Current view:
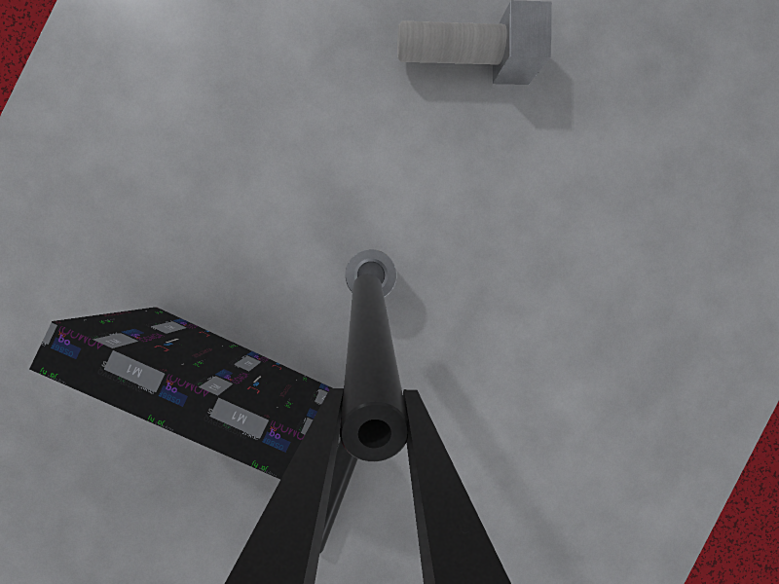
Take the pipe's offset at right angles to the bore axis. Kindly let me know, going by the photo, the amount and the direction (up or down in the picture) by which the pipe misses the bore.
Down, 7.1 mm
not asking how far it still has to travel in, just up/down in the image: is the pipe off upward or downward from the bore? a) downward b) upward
a
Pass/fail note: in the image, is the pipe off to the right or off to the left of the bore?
Off to the left
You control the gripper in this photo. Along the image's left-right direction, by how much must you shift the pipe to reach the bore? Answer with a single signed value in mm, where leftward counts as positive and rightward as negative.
-2.2 mm
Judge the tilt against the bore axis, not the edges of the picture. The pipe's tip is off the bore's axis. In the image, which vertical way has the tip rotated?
Up
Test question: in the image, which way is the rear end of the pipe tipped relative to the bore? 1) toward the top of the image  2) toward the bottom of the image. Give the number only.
2
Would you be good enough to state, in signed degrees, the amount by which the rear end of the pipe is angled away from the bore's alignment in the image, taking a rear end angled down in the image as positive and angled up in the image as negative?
+13°
